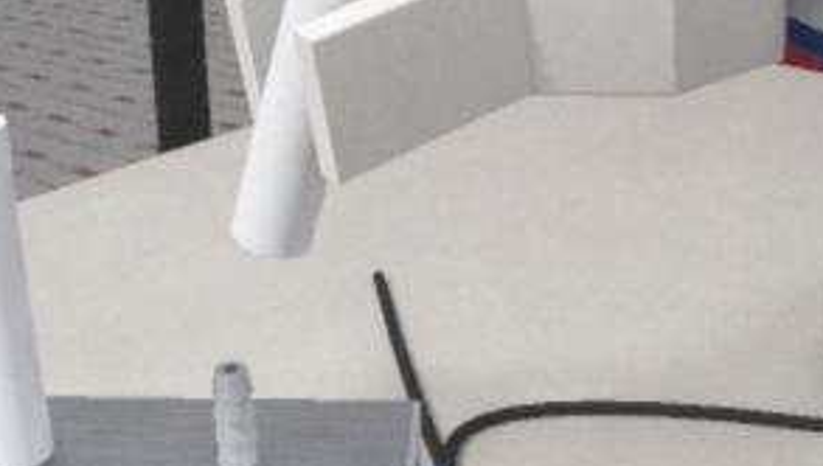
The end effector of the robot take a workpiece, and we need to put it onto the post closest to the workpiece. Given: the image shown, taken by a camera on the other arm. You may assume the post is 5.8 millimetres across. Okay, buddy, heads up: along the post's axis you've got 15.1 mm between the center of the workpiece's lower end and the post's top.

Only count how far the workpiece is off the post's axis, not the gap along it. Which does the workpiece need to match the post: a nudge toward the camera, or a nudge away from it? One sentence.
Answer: It needs a nudge toward the camera.

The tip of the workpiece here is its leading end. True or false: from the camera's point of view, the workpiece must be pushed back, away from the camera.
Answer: False

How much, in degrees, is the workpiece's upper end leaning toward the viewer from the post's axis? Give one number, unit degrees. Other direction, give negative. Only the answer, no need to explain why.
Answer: 11

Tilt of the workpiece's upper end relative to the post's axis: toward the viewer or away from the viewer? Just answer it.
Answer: toward

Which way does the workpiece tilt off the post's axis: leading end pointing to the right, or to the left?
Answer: left

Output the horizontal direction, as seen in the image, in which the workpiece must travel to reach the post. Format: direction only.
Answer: left
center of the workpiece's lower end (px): (271, 237)
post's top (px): (230, 368)
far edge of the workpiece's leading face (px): (270, 216)
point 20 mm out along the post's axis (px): (218, 229)
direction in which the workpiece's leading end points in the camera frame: [-0.28, 0.81, 0.52]
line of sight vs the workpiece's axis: 59°
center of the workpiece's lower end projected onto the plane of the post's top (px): (278, 338)
